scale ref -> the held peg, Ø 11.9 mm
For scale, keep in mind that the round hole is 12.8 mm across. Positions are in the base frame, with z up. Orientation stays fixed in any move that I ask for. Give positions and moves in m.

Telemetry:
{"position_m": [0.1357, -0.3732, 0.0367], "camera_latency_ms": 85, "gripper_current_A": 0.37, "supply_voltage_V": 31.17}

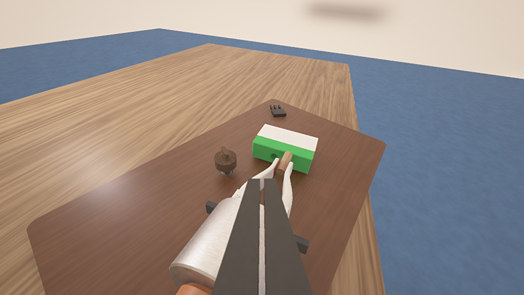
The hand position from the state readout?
[0.1357, -0.3732, 0.0367]
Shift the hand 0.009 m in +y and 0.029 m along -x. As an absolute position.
[0.1067, -0.3642, 0.0367]
